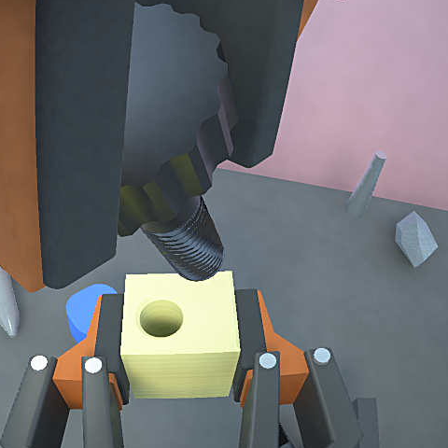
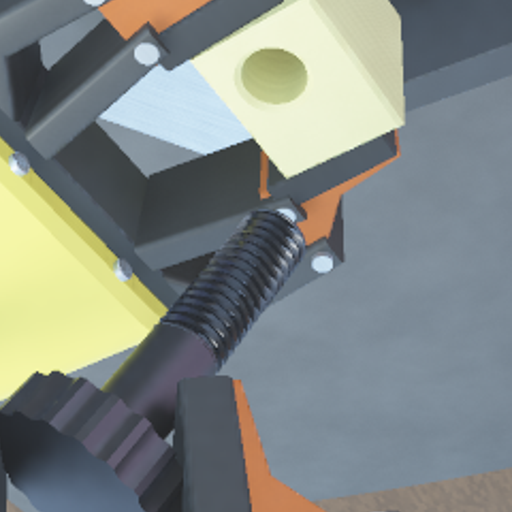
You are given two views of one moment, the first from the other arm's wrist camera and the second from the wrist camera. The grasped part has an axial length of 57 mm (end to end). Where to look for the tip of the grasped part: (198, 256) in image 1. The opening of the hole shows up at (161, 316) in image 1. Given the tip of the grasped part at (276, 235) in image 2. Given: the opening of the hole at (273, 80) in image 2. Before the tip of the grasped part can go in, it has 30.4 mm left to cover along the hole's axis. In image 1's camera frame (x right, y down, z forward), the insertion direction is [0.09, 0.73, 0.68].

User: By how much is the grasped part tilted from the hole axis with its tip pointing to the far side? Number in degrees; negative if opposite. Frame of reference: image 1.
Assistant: 18
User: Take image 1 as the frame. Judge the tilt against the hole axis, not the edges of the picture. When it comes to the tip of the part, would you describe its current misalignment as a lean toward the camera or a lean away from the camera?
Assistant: Away
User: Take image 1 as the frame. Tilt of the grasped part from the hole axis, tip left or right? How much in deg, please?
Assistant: 13° right
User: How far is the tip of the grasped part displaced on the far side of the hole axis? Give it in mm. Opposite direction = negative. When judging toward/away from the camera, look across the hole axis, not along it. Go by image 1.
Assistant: -2.7
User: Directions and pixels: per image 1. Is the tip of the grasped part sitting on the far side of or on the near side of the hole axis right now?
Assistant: Near side
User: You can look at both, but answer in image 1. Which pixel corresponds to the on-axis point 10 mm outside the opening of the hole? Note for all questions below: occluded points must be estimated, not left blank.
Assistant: (159, 297)
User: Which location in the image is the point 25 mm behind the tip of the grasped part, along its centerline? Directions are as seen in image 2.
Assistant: (197, 336)
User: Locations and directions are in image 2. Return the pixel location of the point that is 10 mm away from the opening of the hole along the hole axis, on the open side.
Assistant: (268, 112)
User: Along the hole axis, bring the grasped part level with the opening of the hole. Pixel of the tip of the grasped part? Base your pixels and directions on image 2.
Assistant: (291, 123)
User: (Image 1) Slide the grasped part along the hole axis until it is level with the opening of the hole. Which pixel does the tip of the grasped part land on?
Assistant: (196, 323)
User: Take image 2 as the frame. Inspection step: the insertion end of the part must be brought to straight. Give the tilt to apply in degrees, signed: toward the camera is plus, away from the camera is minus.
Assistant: -2°
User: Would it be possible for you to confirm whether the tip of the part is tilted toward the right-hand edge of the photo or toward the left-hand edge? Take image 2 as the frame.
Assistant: It is tilted toward the right-hand edge.
